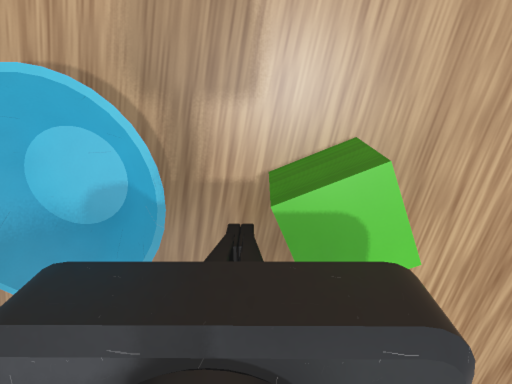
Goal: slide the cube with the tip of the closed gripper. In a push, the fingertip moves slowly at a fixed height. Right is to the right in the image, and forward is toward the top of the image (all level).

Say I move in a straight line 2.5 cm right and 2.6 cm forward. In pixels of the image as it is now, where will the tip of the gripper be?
(293, 189)

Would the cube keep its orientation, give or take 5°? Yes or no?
No

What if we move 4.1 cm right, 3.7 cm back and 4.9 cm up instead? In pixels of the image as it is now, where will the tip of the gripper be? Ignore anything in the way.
(340, 381)
